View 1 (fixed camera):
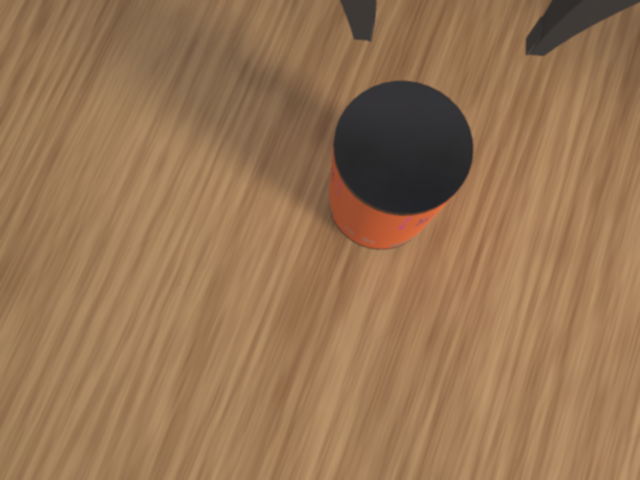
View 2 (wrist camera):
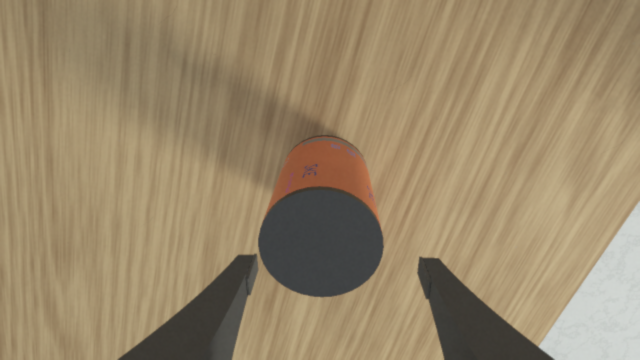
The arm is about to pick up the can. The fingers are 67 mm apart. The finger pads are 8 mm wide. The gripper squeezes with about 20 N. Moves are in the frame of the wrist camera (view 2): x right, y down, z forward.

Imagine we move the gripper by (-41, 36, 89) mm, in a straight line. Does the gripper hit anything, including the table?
Yes

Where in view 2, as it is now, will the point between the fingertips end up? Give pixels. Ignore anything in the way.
(269, 287)

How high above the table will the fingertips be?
99 mm

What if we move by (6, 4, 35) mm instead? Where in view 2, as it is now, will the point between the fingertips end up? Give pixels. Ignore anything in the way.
(345, 255)

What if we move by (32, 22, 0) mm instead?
(413, 315)

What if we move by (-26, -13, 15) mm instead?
(278, 228)

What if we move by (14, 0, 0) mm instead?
(370, 263)

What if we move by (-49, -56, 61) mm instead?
(248, 143)

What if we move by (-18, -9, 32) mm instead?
(298, 231)

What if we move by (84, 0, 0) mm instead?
(536, 263)
